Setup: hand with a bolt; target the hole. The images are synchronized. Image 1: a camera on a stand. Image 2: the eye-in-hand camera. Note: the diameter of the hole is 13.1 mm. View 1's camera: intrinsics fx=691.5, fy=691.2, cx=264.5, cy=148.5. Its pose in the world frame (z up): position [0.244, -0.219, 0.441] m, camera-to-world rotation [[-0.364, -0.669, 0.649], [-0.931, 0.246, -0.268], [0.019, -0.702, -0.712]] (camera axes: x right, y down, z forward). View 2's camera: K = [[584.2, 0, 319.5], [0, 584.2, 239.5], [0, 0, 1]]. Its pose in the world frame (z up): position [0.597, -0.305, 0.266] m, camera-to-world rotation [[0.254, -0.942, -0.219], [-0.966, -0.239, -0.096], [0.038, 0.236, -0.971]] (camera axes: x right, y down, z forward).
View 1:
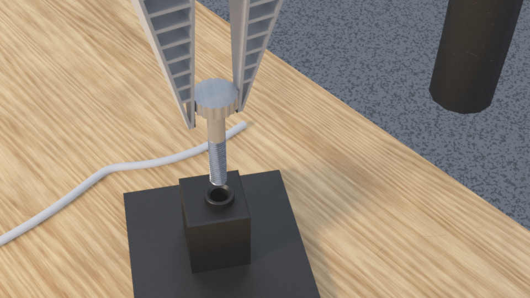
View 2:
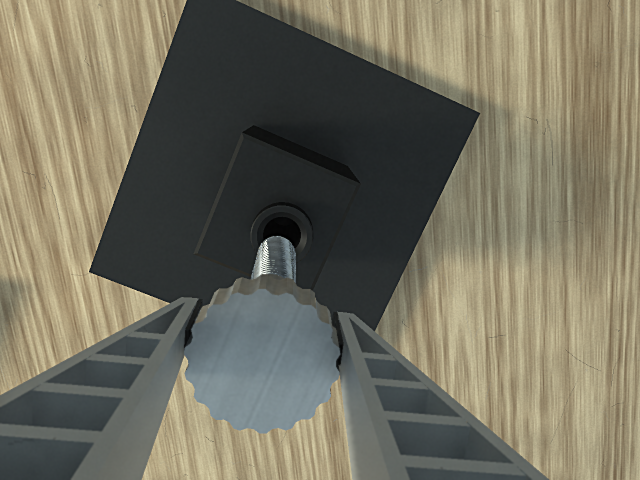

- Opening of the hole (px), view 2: [281, 236]
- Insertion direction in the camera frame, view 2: [-0.04, -0.24, 0.97]
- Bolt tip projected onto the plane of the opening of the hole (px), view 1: [219, 195]
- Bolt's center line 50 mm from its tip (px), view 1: [216, 126]

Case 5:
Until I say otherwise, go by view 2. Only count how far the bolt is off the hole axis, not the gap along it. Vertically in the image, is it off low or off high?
Low

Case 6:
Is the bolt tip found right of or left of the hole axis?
Left

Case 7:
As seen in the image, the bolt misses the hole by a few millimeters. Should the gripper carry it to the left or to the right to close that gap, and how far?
To the right, 1 mm
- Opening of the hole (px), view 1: [219, 192]
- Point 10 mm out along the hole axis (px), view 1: [218, 183]
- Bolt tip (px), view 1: [218, 179]
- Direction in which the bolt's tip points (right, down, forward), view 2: [-0.04, -0.24, 0.97]
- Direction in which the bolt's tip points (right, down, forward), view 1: [-0.02, 0.70, 0.71]
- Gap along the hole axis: 16 mm
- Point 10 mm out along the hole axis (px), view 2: [281, 243]
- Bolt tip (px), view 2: [276, 253]
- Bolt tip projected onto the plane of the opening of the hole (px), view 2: [278, 241]

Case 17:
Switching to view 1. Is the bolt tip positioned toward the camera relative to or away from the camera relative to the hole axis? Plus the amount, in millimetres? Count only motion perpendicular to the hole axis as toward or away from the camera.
Toward, 2 mm

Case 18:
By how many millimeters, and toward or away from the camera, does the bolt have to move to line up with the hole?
2 mm away from the camera.
